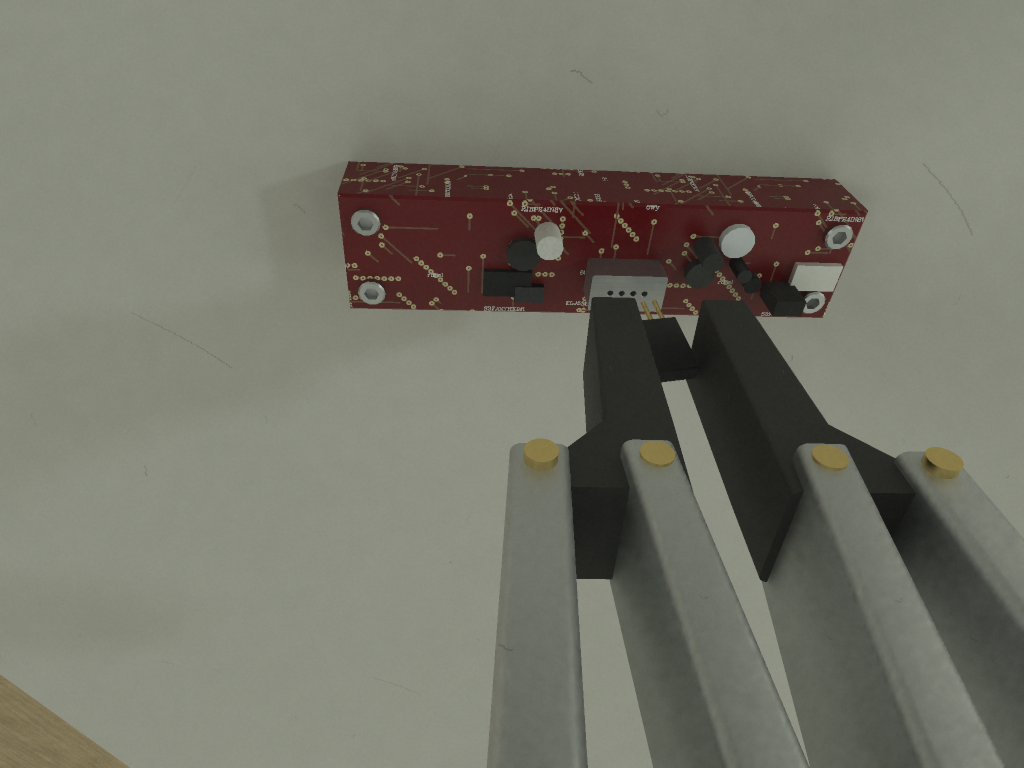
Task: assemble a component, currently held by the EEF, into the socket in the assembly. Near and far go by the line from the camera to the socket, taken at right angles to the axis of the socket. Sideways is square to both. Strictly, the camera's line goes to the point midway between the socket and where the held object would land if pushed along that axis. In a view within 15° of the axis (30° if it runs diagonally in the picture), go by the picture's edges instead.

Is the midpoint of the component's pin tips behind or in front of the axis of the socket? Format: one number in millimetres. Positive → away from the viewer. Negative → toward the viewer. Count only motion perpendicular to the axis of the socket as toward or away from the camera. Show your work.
Tip at [637, 303], socket at [627, 294]
Gap along the axis ≈ 5.7 mm
Pushed straight in, it lands at [632, 289]
Its miss has a component of 3.1 px toward the viewer
Scale that way ≈ 3.8 px/mm
Offset = 3.1 / 3.8 = 0.8 mm
=> -0.8
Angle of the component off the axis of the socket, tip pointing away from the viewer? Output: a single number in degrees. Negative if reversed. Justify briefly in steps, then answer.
Tip at [637, 303]
20 mm back along its center line: [669, 373]
If it were straight, that would be at [657, 361]
The difference has a component of 17.0 px away from the viewer
At about 3.97 px/mm, that's 17.0 / 3.97 = 4.3 mm
Its back end leans asin(4.3 / 20) = 12° that way, so its tip points toward the viewer
=> -12
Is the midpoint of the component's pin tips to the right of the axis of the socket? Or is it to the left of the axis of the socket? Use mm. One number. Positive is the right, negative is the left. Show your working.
Tip at [637, 303], socket at [627, 294]
Gap along the axis ≈ 5.7 mm
Pushed straight in, it lands at [632, 289]
Its miss has a component of 5.9 px to the right
Scale that way ≈ 4.69 px/mm
Offset = 5.9 / 4.69 = 1.3 mm
=> +1.3
